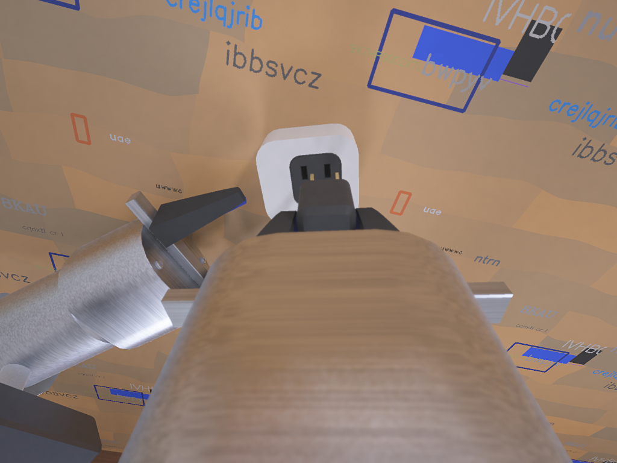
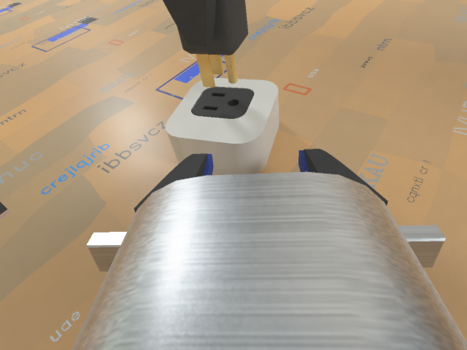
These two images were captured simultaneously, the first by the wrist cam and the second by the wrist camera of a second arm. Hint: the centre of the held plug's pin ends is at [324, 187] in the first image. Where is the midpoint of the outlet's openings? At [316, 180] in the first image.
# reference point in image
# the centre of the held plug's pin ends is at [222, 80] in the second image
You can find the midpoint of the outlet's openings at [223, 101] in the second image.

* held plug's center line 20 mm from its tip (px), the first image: [325, 205]
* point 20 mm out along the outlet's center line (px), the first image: [316, 197]
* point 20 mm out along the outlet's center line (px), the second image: [216, 67]
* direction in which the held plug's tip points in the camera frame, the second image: [0.13, 0.67, 0.73]
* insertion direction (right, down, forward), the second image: [0.13, 0.67, 0.73]
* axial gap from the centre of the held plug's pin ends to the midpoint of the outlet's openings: 9.7 mm
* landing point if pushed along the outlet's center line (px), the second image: [225, 96]
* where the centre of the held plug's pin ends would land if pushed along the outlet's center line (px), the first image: [324, 180]
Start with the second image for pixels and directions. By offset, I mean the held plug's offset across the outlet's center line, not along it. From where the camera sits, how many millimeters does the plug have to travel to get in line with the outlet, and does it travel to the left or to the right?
1.9 mm, to the left
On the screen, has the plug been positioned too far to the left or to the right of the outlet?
It has been positioned too far to the right.
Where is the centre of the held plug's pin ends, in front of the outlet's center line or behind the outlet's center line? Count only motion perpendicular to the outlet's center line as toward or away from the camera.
behind
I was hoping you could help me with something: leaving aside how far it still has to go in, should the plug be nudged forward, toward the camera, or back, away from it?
forward
